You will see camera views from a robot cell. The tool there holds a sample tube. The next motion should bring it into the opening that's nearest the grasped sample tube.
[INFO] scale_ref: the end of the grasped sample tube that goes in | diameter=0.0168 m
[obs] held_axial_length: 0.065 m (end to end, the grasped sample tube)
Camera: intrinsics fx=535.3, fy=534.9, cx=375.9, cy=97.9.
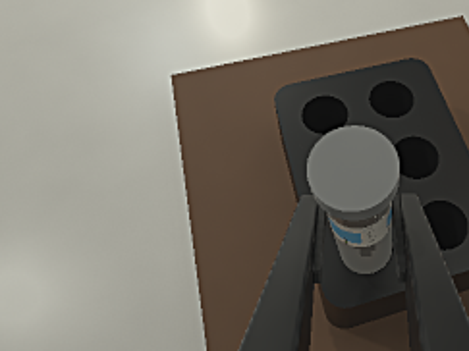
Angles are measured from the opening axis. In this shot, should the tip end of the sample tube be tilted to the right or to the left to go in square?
It should be tilted to the left.
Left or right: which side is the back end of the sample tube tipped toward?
Left
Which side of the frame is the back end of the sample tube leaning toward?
Left
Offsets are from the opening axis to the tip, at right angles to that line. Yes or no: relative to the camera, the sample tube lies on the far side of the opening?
No
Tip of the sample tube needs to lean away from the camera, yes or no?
No
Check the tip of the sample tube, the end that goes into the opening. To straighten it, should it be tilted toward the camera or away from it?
Toward the camera
